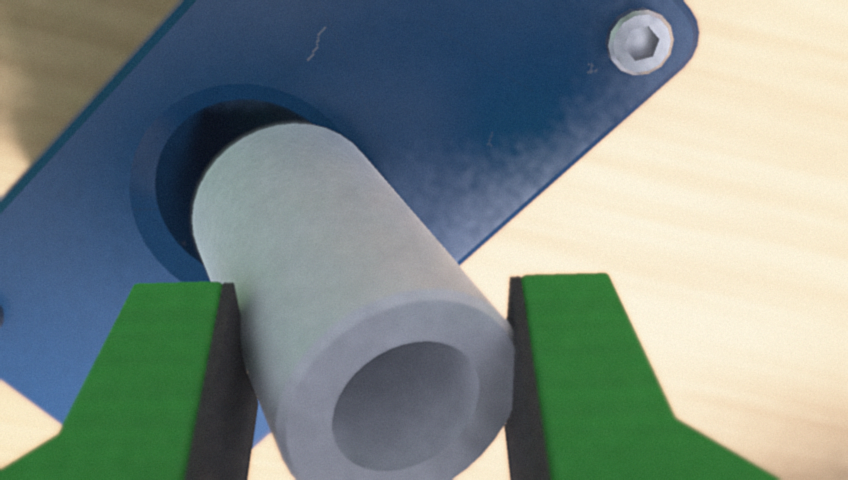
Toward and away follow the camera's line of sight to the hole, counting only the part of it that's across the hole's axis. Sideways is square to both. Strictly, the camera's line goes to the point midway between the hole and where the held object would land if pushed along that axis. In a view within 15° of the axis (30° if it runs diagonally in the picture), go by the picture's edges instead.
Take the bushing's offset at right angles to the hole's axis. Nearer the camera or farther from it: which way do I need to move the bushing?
Farther from it.

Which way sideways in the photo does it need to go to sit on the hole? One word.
left

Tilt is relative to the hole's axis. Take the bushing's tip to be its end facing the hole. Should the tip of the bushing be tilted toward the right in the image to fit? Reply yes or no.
yes
